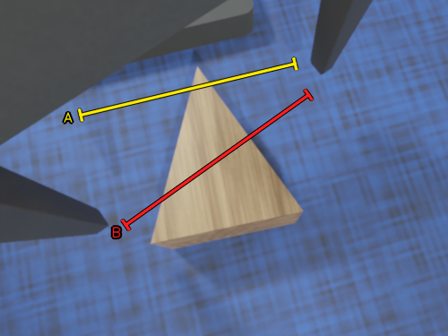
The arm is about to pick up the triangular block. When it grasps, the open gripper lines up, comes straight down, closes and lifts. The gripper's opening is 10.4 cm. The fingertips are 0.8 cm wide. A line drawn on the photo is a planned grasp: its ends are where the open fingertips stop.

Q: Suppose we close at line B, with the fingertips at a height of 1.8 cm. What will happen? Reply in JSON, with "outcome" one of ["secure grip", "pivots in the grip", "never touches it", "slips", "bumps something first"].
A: {"outcome": "secure grip"}
